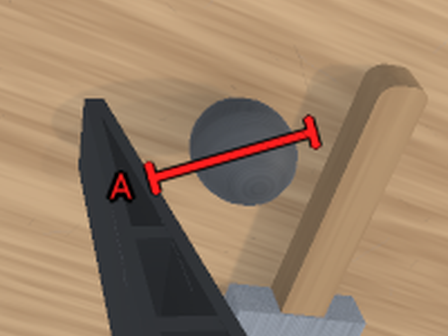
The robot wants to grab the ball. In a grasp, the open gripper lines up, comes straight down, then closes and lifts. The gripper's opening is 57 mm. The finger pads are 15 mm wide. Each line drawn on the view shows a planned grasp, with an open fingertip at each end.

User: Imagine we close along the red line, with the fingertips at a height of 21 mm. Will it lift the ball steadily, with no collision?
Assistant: Yes
